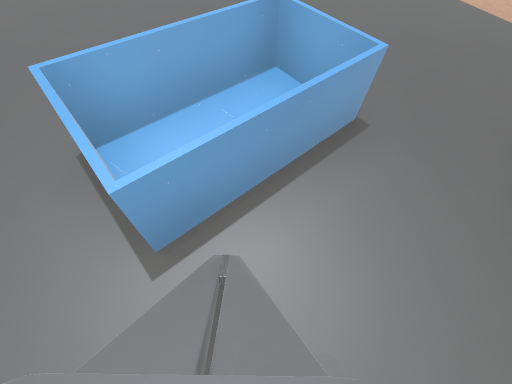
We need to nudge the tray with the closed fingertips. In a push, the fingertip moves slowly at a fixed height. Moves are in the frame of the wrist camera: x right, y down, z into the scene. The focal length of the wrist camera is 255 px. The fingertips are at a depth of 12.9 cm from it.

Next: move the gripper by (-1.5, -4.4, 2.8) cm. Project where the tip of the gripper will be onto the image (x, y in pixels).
(206, 175)

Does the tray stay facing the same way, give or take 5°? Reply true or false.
false
